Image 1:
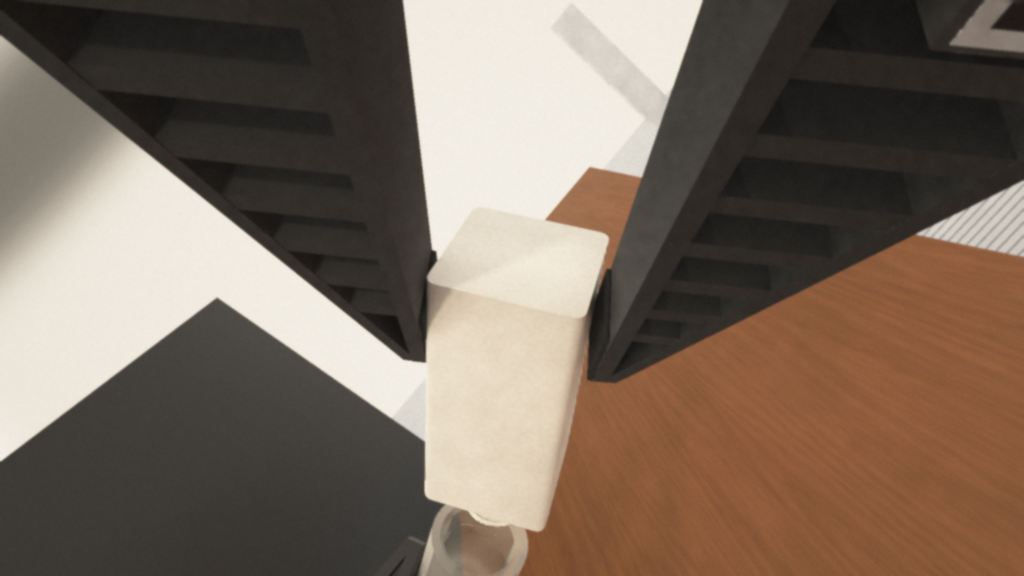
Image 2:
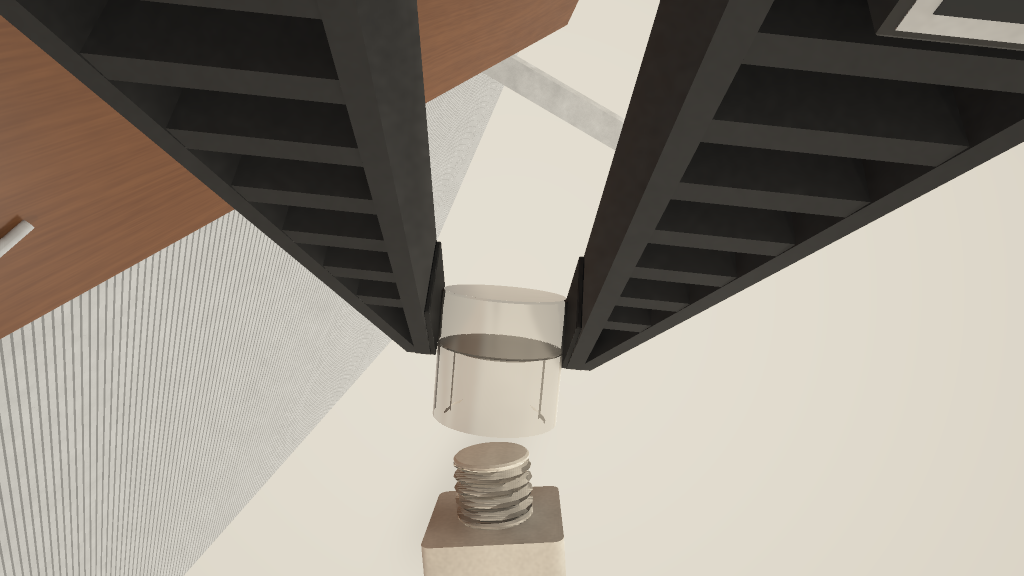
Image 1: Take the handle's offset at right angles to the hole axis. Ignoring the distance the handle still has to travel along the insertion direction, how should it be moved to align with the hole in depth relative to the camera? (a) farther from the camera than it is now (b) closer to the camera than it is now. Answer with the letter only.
b

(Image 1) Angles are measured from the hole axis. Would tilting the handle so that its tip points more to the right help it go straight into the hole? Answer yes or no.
no
